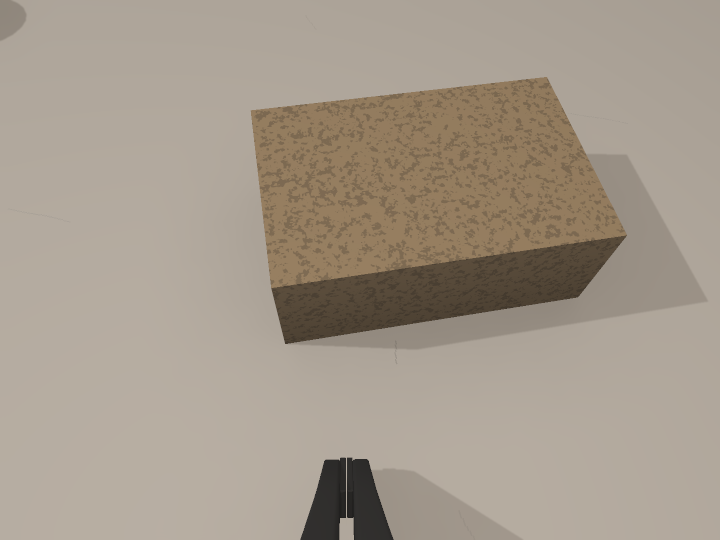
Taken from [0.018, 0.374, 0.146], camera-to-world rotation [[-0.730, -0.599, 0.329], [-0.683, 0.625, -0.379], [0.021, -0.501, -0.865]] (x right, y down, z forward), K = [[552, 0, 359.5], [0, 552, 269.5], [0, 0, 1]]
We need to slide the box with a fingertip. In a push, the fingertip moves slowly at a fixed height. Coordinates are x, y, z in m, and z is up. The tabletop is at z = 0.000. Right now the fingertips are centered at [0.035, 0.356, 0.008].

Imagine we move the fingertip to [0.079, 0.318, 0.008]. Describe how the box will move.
It slides, and turns clockwise by about 15° (seen from above).

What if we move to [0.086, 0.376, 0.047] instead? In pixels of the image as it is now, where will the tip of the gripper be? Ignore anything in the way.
[89, 319]

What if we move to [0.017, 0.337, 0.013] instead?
[462, 460]
